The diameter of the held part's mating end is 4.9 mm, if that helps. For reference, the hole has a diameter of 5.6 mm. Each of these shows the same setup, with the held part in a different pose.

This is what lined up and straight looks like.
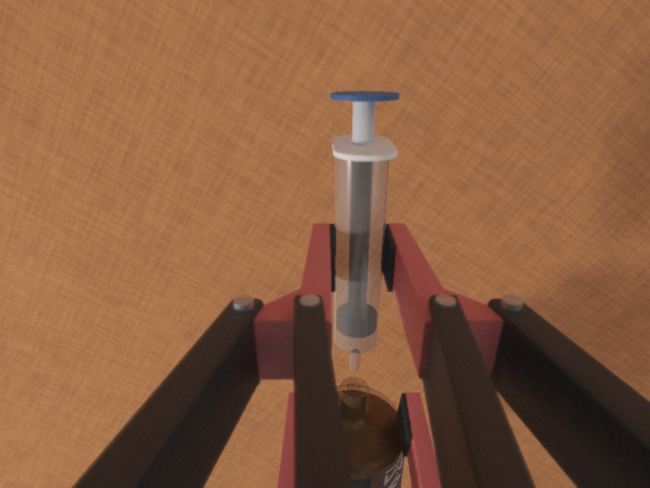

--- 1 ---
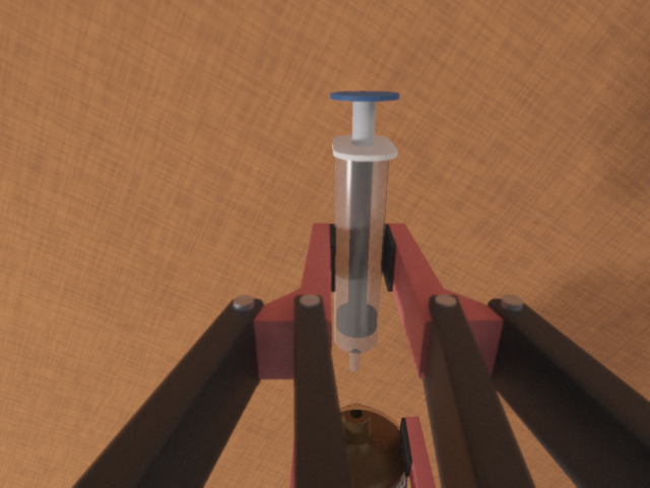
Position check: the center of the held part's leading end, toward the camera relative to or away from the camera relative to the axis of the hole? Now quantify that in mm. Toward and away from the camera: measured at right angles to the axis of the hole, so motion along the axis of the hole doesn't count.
Toward, 1.4 mm
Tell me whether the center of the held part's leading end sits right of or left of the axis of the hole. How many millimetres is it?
0.0 mm
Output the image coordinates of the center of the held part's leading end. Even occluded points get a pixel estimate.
(354, 368)
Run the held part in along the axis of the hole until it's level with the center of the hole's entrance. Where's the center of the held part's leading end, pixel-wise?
(356, 415)

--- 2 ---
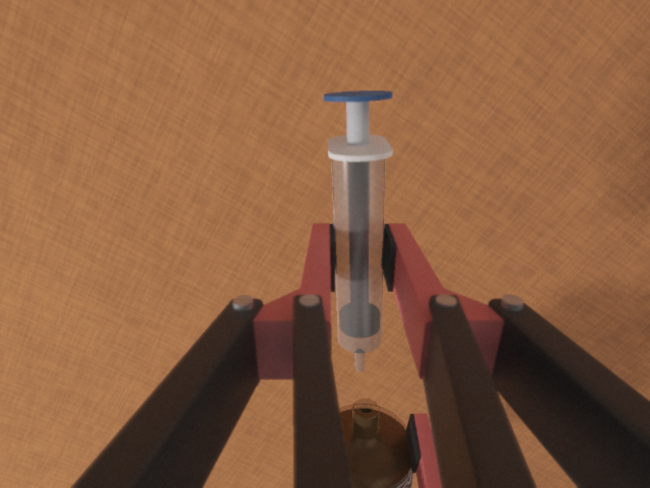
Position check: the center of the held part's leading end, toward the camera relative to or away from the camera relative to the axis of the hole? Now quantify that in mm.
Toward, 6.7 mm
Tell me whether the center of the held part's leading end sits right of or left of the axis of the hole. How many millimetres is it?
Left, 3.1 mm
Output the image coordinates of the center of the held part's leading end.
(360, 368)
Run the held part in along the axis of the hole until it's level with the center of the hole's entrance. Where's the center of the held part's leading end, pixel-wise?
(358, 419)

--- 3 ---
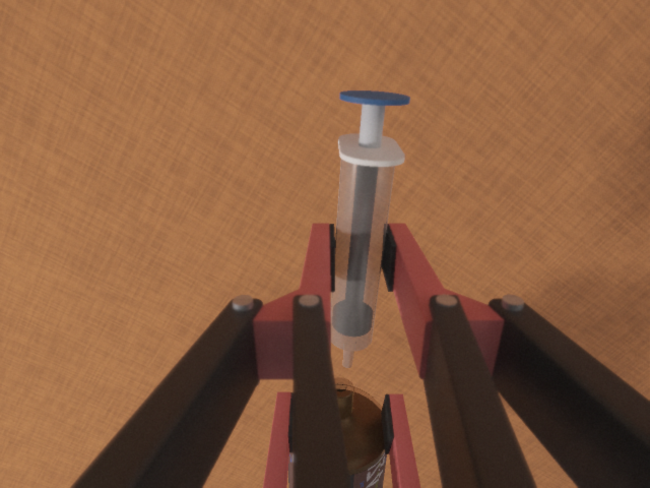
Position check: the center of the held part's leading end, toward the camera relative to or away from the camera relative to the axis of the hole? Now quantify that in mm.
Toward, 2.6 mm
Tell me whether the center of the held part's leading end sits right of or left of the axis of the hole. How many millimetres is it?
Right, 2.6 mm
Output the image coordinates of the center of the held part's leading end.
(347, 364)
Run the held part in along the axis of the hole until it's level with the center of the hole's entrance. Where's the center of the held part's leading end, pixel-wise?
(345, 392)

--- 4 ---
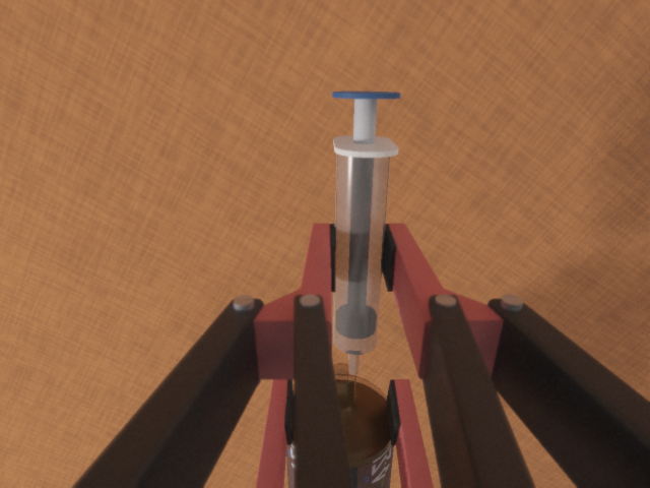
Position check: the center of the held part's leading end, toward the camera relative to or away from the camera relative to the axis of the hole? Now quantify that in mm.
Away, 0.7 mm
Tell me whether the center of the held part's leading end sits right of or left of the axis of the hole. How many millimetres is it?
Right, 5.0 mm
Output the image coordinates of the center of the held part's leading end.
(353, 371)
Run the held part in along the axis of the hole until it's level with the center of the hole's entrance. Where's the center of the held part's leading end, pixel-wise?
(353, 372)
